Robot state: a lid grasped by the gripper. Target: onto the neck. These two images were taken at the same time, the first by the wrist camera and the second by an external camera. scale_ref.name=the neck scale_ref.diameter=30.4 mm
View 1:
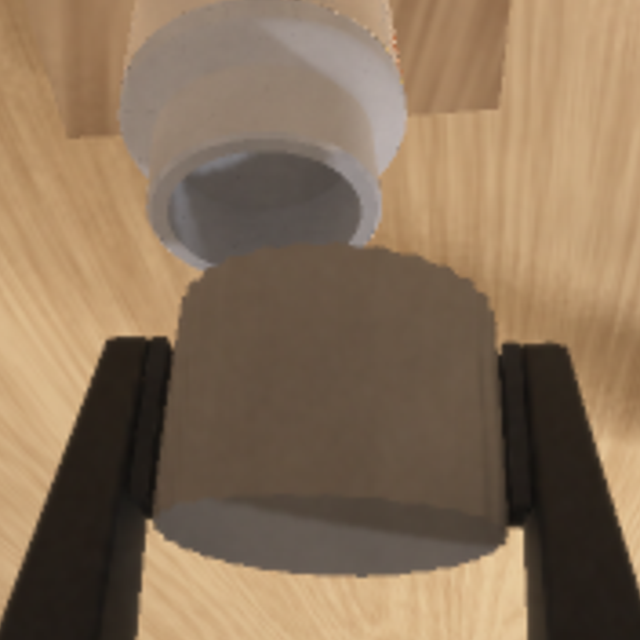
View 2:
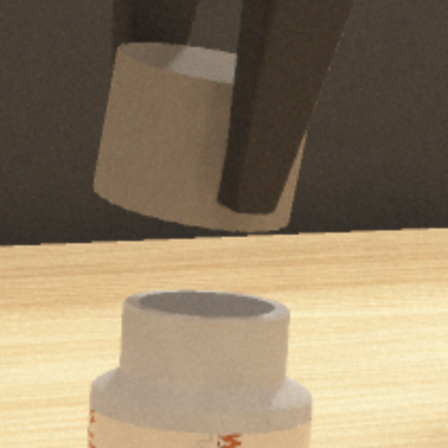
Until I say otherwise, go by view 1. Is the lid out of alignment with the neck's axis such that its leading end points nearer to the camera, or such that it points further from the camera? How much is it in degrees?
Nearer, 5 degrees
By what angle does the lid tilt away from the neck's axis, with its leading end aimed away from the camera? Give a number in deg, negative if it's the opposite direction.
-5
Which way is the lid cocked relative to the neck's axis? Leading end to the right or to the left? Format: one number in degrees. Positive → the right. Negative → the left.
6
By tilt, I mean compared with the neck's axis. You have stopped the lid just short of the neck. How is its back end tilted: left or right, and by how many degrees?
Left, 6°
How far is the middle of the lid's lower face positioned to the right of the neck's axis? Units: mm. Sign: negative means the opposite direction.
8.1
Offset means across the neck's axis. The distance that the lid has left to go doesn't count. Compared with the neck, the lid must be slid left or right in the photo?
Left
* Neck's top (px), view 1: (264, 217)
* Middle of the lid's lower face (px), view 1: (337, 325)
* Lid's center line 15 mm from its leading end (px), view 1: (332, 446)
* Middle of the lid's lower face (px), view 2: (190, 204)
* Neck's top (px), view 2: (206, 304)
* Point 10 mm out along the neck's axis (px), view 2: (209, 249)
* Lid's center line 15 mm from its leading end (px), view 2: (205, 124)
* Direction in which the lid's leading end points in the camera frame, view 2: [-0.17, 0.95, 0.27]
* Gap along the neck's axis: 17.0 mm
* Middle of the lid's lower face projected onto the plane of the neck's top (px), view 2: (185, 296)
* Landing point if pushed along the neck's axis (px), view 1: (327, 212)
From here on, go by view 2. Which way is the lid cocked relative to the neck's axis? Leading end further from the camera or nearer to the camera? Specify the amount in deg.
Further, 4 degrees
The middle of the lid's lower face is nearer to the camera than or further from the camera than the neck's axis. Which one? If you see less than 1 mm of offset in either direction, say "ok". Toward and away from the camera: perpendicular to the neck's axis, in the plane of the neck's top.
Further
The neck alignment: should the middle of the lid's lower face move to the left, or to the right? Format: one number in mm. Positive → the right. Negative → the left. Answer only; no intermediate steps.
3.9
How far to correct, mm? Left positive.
-3.9 mm
